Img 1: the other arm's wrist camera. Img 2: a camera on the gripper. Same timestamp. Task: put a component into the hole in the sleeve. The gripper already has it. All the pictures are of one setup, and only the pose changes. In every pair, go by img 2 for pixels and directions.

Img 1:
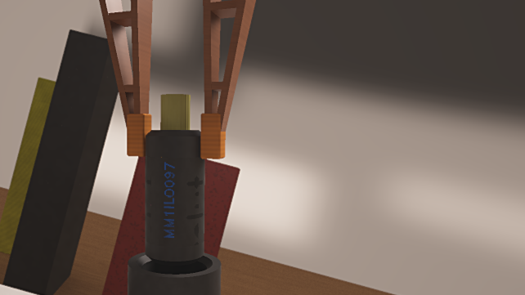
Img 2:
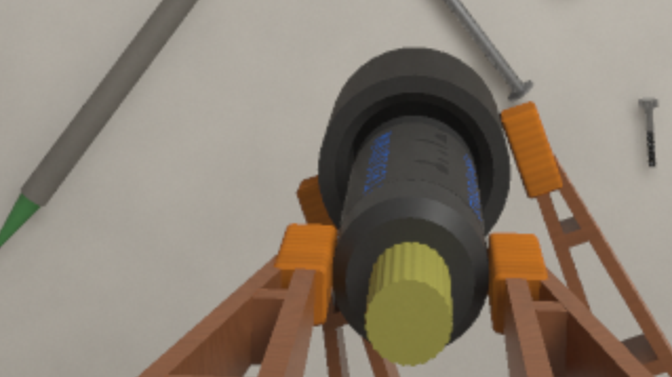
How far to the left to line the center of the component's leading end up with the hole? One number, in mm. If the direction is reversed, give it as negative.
0.0

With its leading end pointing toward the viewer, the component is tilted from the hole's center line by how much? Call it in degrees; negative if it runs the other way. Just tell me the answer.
0.0

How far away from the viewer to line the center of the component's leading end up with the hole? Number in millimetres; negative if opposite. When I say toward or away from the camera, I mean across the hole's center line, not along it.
0.0
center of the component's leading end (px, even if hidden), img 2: (414, 174)
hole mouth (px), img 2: (414, 171)

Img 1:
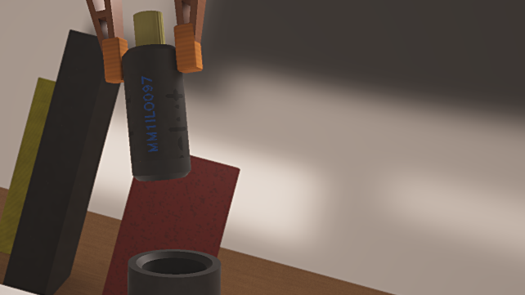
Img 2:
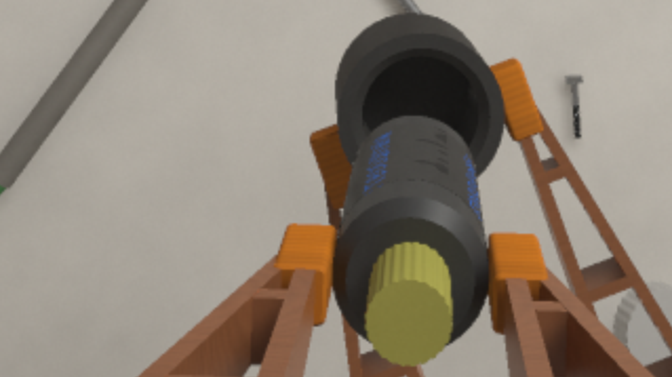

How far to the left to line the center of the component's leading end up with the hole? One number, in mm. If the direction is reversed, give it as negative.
-4.4

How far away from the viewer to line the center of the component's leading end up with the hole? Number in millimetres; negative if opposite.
-0.5
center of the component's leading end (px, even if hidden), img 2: (414, 174)
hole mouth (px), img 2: (421, 117)

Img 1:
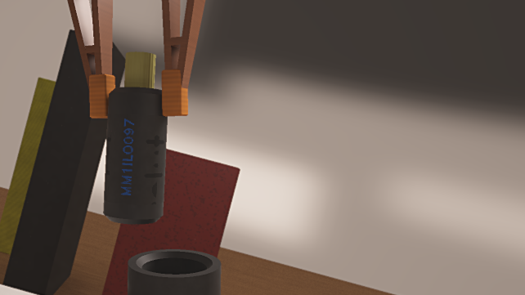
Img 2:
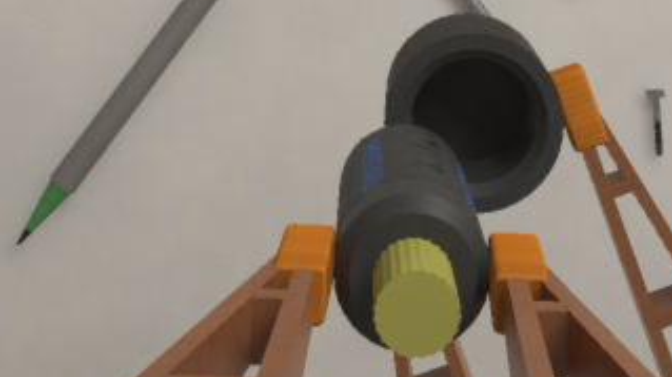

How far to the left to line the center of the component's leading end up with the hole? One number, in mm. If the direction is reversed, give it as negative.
-13.0

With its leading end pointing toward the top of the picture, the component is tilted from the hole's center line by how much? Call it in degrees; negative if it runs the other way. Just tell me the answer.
-1.7

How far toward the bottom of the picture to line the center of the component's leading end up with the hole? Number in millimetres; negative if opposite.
-6.3
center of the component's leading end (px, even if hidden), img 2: (401, 183)
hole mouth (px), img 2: (474, 123)

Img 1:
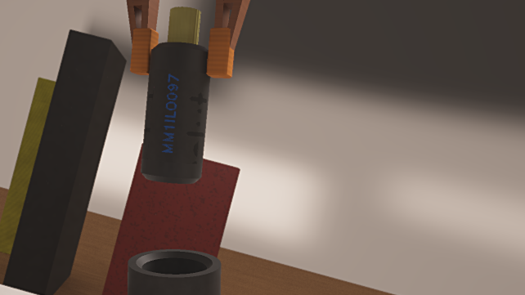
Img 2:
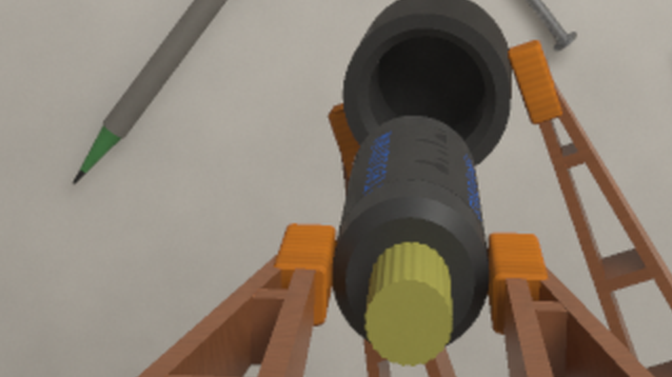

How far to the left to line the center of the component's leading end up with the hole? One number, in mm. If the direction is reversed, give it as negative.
1.4

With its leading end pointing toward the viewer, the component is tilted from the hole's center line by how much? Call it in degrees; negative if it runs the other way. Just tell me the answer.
-2.9

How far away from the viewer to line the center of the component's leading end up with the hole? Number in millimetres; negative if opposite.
-4.7
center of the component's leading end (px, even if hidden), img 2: (414, 174)
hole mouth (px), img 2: (426, 97)
